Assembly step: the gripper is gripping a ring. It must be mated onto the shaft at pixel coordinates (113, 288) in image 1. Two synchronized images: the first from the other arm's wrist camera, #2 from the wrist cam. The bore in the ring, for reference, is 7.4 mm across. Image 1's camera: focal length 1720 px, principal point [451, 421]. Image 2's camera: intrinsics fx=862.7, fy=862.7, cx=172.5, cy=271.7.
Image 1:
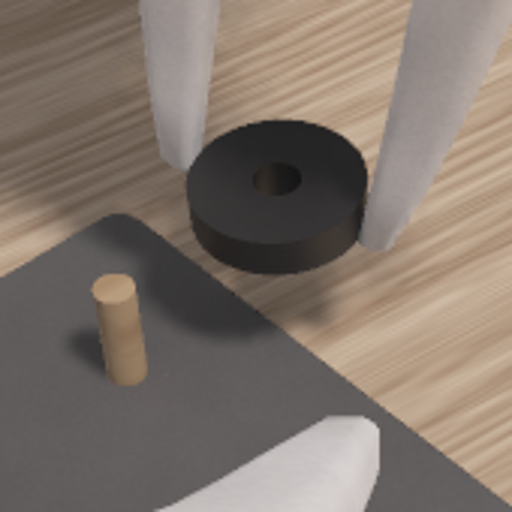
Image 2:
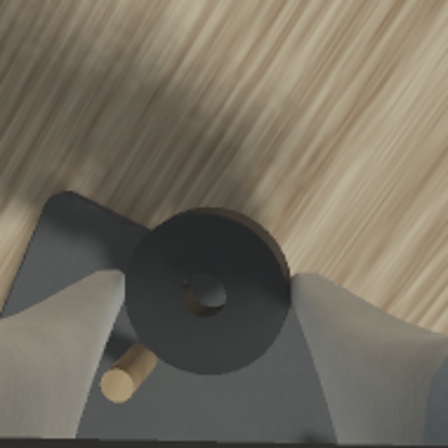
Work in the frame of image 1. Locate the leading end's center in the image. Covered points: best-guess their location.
[280, 212]
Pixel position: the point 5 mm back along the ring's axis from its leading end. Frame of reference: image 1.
[278, 188]
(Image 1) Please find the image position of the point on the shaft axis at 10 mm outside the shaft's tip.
[105, 239]
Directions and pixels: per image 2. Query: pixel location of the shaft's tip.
[117, 385]
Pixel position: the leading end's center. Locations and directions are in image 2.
[212, 285]
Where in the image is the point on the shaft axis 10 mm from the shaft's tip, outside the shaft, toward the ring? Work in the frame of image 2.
[100, 404]
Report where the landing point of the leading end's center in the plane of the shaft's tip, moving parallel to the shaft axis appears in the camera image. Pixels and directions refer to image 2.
[216, 281]
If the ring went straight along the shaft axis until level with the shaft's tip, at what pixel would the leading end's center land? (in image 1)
[281, 231]
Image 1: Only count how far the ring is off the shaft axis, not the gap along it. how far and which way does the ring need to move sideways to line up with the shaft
26.2 mm left
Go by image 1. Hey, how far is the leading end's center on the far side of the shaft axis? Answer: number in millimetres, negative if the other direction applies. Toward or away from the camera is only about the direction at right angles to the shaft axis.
8.9
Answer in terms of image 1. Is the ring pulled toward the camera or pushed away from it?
pushed
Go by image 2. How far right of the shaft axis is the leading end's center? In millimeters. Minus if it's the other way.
18.4
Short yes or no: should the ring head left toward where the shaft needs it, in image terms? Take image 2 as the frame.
Yes
